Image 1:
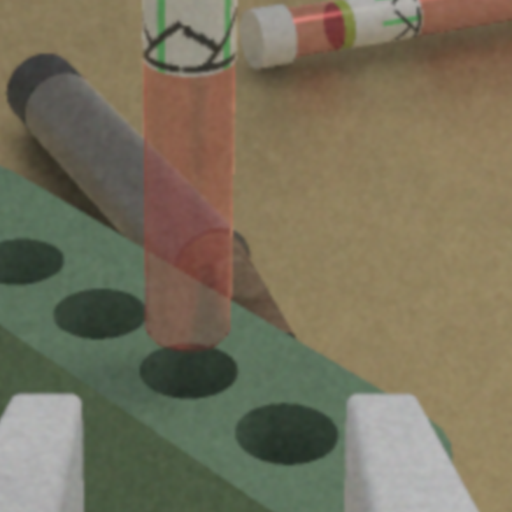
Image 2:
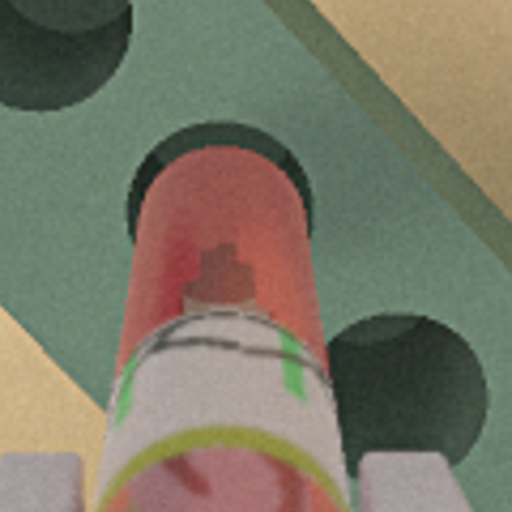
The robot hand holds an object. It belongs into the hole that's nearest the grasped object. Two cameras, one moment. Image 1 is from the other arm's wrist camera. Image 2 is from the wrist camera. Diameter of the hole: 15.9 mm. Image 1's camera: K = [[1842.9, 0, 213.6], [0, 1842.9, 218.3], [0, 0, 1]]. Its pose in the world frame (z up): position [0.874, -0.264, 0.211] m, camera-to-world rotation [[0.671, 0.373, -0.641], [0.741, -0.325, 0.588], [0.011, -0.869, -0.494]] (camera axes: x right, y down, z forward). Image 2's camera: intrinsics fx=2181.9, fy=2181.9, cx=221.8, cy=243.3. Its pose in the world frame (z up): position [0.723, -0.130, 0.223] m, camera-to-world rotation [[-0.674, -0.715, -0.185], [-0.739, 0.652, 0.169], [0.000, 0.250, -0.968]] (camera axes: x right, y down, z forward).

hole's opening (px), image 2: (220, 213)
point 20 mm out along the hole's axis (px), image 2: (220, 276)
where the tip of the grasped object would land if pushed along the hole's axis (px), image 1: (187, 374)
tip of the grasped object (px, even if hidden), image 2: (222, 225)
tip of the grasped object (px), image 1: (187, 331)
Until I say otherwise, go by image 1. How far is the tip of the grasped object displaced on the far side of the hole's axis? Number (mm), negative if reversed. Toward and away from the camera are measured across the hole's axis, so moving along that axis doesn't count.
-1
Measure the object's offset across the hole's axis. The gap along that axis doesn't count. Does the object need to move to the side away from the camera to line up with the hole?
Yes
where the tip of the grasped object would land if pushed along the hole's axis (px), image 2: (222, 201)
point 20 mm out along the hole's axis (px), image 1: (189, 263)
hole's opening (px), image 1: (188, 370)
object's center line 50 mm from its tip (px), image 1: (189, 40)
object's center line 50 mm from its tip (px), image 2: (222, 432)
